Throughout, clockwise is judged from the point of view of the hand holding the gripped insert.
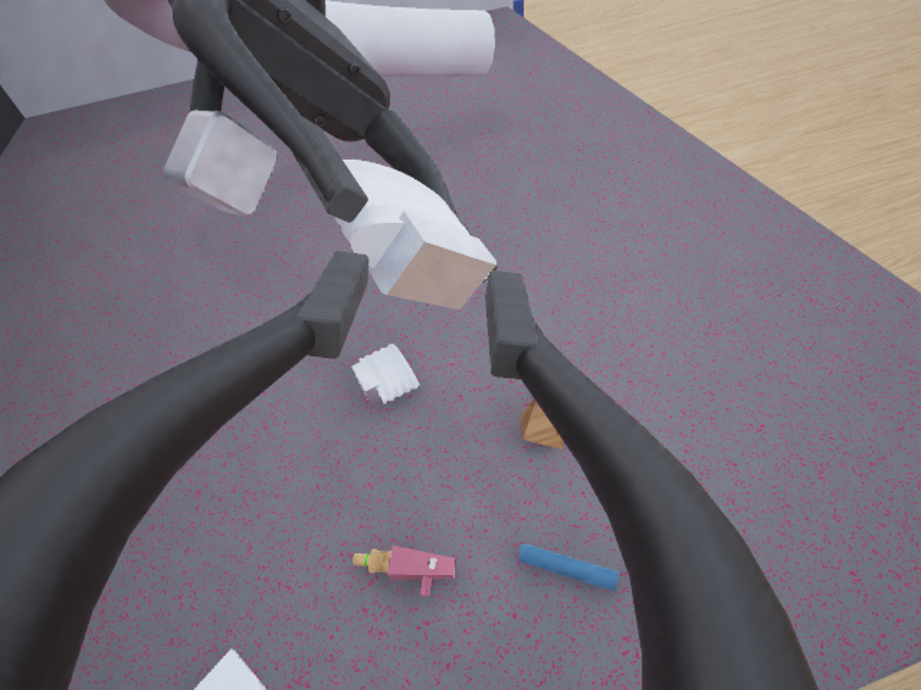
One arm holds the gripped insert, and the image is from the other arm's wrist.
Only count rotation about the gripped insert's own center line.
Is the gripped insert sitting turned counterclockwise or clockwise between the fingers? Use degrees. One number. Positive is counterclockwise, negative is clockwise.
-7
